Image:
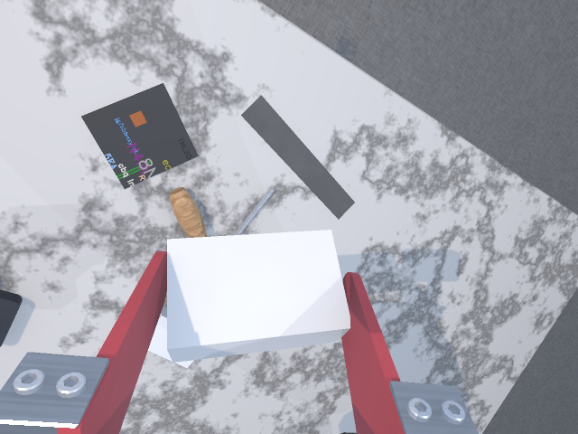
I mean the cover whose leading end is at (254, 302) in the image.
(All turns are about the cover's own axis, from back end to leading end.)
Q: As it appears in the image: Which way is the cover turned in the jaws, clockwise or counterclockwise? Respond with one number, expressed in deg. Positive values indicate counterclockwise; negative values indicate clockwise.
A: 12
